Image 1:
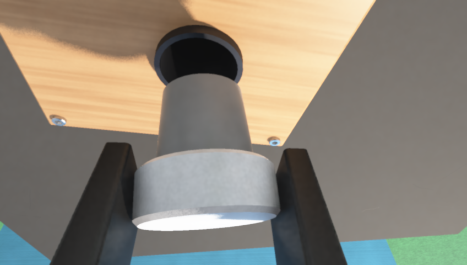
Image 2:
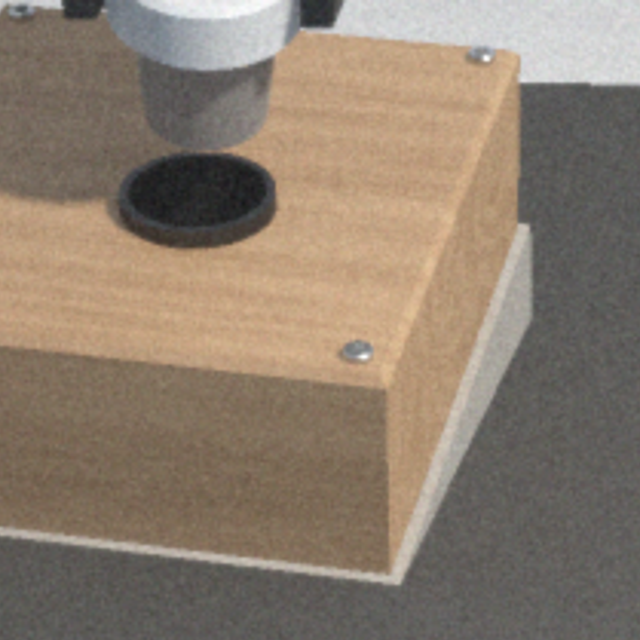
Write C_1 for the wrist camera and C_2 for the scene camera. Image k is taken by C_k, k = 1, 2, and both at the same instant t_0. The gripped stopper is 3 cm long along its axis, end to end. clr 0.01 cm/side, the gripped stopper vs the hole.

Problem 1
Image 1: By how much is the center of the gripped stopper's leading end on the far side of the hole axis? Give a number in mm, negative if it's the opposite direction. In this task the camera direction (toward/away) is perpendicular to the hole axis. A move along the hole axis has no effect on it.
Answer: -3

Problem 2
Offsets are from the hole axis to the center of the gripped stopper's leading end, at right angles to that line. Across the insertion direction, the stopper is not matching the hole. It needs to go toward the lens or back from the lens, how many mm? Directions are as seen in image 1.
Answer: Back from the lens, 3 mm.

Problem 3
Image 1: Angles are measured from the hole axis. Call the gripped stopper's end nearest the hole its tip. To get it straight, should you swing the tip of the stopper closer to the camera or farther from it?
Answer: farther

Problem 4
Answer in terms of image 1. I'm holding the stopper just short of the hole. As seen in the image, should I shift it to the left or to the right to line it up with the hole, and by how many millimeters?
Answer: To the left, 1 mm

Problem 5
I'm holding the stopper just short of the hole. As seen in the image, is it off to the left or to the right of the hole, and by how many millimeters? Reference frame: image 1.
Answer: To the right, 1 mm

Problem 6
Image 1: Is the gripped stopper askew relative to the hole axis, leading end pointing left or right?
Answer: Left
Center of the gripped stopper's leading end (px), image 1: [202, 96]
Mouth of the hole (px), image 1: [199, 69]
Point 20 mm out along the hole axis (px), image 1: [194, 128]
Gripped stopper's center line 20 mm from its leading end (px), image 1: [206, 174]
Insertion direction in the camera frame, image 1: [-0.01, -0.83, 0.56]
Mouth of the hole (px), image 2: [197, 190]
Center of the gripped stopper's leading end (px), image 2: [205, 108]
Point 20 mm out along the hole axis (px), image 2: [189, 74]
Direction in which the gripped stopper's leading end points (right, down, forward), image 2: [-0.05, 0.60, 0.80]
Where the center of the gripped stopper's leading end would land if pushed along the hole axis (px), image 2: [210, 180]
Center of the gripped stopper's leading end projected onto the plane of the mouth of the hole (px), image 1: [204, 61]

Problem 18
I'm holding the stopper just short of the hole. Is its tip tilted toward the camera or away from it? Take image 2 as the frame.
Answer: Away from the camera.

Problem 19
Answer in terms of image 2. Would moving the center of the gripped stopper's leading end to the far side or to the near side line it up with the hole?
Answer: Near side

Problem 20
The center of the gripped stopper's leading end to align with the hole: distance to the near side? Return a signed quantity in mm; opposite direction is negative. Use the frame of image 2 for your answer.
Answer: 3
